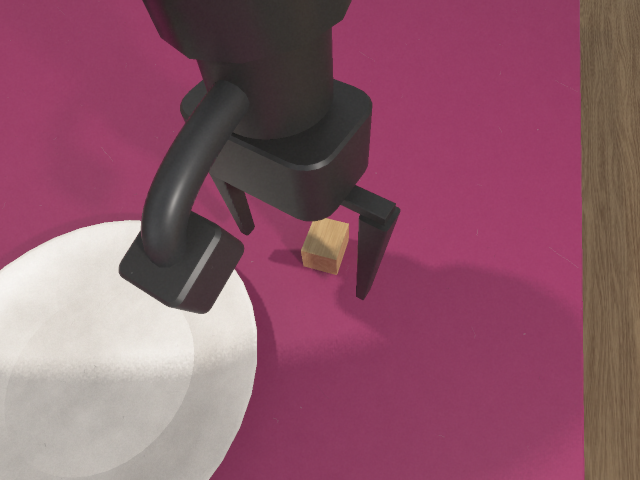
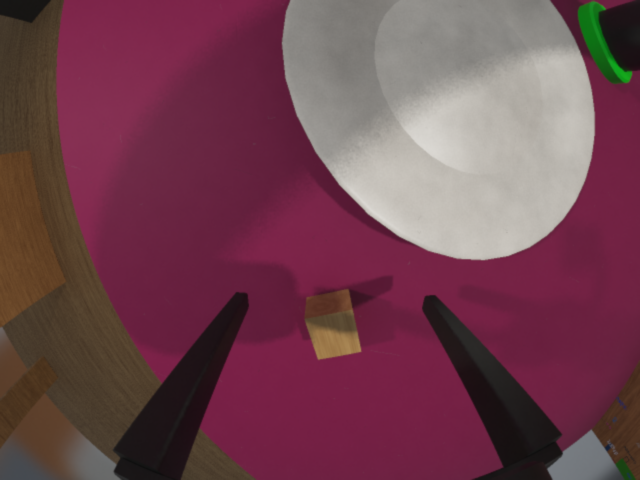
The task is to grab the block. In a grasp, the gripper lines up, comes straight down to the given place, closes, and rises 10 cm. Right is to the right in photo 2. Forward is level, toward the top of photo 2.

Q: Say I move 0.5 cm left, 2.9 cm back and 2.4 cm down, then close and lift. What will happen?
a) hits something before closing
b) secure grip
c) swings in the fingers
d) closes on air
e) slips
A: b

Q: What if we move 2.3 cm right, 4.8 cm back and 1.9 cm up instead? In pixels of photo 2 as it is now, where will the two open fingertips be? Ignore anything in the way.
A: (294, 391) and (451, 382)

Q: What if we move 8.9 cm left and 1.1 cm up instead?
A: (109, 296) and (246, 316)
